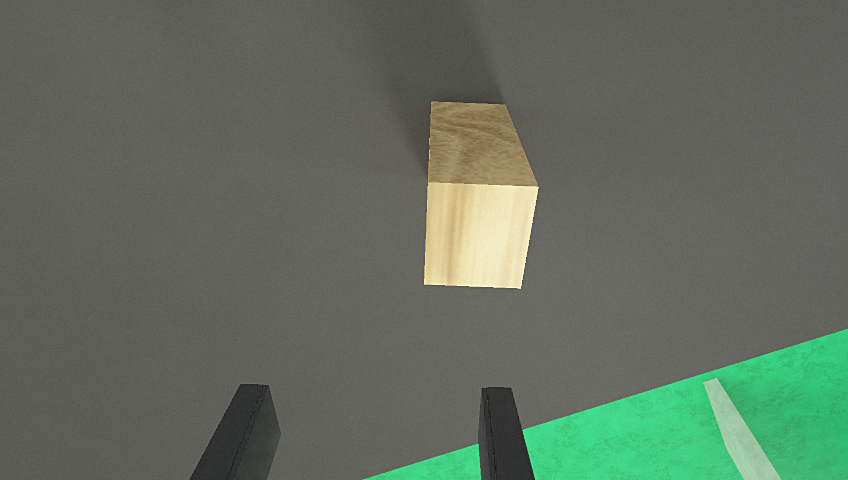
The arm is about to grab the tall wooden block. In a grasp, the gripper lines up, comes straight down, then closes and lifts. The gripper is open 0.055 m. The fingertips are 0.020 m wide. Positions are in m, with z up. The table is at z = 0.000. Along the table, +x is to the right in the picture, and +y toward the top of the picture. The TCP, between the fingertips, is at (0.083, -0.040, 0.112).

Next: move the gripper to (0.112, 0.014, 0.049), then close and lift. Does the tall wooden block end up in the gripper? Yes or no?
Yes
